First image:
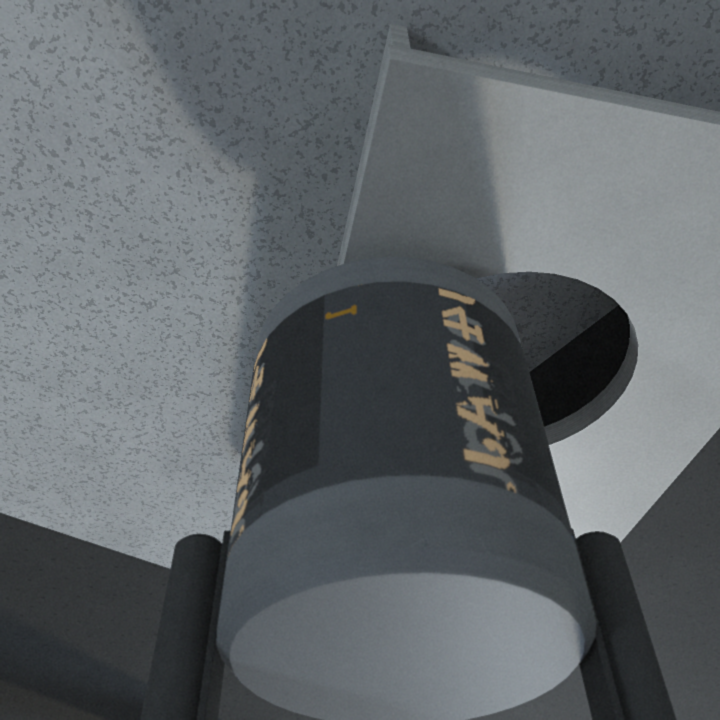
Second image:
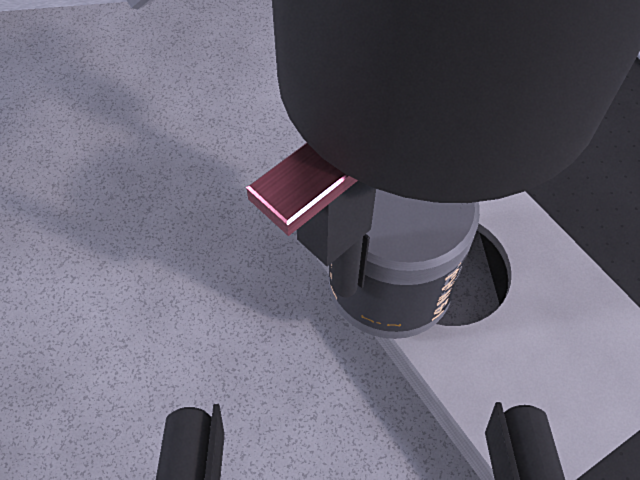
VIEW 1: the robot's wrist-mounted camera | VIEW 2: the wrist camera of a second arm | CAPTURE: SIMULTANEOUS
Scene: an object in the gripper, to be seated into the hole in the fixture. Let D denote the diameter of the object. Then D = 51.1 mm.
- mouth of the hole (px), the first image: x=504, y=375
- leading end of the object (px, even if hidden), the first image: x=387, y=358
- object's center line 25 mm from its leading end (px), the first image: x=393, y=458
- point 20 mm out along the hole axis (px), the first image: x=521, y=450
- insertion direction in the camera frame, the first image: [-0.01, -0.70, 0.72]
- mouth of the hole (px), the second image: x=446, y=266
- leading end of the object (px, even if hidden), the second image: x=390, y=283
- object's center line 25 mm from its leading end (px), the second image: x=395, y=253
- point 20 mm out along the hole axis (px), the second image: x=455, y=243
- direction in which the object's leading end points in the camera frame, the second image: [0.01, 0.52, 0.86]
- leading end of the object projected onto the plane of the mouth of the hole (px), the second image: x=389, y=288
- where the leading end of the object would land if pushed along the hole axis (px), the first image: x=386, y=341
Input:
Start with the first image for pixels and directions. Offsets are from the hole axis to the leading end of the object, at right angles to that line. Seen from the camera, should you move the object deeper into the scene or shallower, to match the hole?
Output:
Deeper
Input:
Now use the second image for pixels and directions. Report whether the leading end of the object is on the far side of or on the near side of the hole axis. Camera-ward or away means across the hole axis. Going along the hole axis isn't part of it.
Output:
near side
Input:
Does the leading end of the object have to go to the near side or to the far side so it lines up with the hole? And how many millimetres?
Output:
17.7 mm to the far side
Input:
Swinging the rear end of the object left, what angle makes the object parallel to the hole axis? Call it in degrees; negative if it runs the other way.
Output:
-1
